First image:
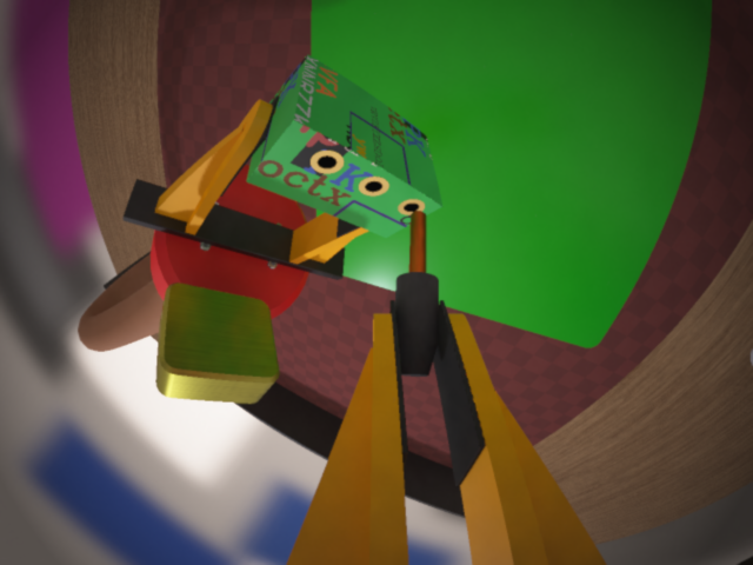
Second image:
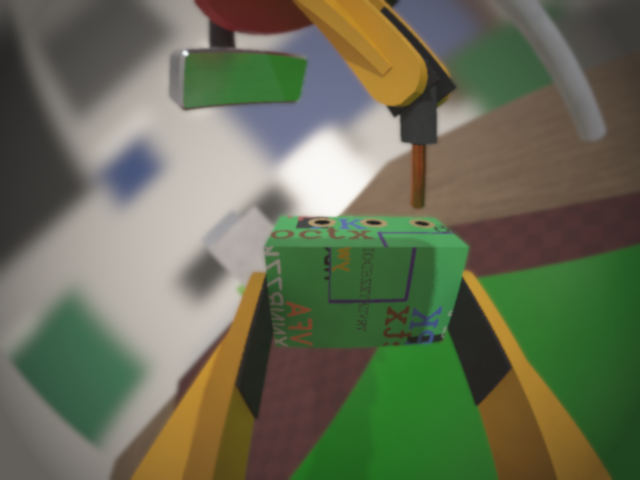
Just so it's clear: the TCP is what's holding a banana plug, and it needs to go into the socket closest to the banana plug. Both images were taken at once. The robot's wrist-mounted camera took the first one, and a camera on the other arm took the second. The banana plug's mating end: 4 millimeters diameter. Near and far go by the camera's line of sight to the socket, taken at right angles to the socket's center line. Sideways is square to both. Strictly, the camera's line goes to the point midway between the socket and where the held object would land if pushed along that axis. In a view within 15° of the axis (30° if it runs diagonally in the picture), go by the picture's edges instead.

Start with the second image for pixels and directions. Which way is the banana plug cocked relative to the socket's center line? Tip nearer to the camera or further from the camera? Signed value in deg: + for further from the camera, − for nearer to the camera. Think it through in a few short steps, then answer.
If it were straight, the banana plug would be seen about 76° from end-on
It's seen about 69° from end-on
Its rear end leans 76 - 69 = 7° nearer to the camera, so its tip points further from the camera
=> 7
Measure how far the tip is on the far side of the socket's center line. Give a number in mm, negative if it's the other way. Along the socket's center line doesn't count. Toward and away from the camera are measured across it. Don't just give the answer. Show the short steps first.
The second image: tip at (417, 207), socket at (422, 223)
The first image: tip at (418, 213), socket at (411, 207)
Let g be the gap along the axis, d the offset away from the second image's camera, and s the offset to the right in the second image
s ≈ -1.8 mm
In the second image it looks 4.2 mm out along the axis: 0.96 g + 0.29 d = 4.2
In the first image it looks 1.5 mm across the axis (right is positive): 0.96 d + 0.26 s = 1.5
Solving: g = 3.8 mm, d = 2.1 mm
=> 2.1
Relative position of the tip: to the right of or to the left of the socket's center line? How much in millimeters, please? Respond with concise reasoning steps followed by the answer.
Tip at (417, 207), socket at (422, 223)
Gap along the axis ≈ 3.8 mm
Pushed straight in, it lands at (416, 220)
Its miss has a component of 6.3 px to the left
Scale that way ≈ 3.56 px/mm
Offset = 6.3 / 3.56 = 1.8 mm
=> 1.8 mm left
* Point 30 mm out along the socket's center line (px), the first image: (426, 318)
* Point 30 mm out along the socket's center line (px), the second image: (430, 110)
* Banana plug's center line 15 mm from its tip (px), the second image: (418, 153)
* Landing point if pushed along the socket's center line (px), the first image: (416, 201)
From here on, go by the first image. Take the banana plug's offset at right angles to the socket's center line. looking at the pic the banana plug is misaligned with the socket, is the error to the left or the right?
to the right
